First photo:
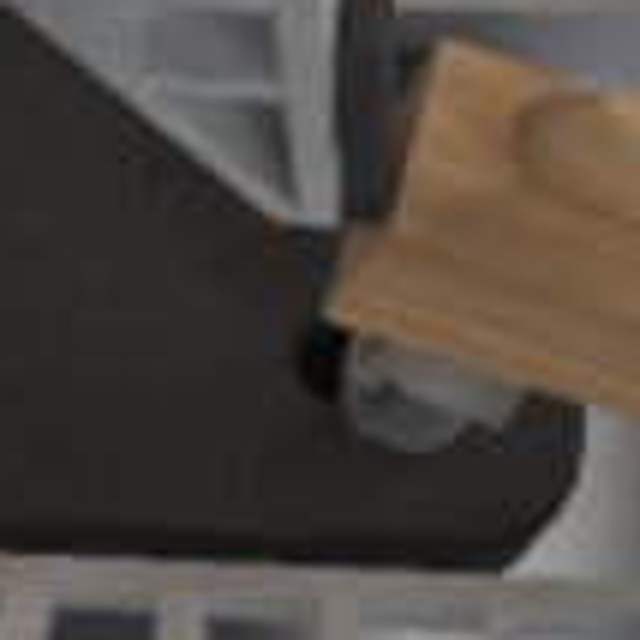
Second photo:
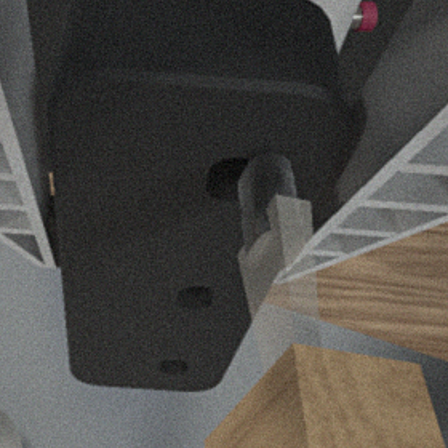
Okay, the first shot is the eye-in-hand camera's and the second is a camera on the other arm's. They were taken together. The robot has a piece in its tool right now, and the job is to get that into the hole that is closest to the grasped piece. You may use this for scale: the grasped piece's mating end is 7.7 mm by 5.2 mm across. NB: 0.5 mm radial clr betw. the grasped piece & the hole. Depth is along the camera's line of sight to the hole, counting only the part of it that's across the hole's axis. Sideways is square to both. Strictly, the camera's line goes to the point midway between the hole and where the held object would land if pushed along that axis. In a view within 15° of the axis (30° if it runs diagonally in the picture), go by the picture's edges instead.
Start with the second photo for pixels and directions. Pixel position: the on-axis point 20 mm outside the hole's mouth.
(241, 331)

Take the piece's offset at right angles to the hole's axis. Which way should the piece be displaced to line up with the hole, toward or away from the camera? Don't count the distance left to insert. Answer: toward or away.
away

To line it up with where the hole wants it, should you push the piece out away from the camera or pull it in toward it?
Push out

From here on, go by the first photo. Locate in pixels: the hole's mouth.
(358, 360)

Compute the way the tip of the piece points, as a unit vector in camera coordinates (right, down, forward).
[-0.27, 0.40, 0.87]

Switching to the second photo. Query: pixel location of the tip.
(263, 174)

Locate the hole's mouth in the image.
(232, 180)

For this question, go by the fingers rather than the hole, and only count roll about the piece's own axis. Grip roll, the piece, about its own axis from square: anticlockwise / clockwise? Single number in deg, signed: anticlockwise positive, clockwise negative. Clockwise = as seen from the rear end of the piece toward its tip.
-10.4

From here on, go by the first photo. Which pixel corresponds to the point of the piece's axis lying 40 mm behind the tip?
(581, 223)

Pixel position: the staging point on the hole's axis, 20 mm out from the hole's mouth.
(392, 269)

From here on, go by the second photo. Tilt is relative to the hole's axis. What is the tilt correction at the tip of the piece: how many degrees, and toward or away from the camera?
6.5° toward the camera

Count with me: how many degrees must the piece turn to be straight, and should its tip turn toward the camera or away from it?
6.5 degrees, toward the camera.

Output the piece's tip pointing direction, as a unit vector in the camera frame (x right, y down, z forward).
[0.04, -0.74, 0.67]

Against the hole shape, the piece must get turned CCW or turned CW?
CCW

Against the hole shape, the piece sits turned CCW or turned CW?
CW

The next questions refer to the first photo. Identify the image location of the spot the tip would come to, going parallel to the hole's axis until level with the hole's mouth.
(396, 411)

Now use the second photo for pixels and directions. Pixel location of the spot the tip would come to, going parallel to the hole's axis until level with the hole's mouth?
(263, 167)

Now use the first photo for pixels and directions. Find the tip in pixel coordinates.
(398, 407)

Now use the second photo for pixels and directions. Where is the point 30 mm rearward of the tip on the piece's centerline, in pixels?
(300, 421)

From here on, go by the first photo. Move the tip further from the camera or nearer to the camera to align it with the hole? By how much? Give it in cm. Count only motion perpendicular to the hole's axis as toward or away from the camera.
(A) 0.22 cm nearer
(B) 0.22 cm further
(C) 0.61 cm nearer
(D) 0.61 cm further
B
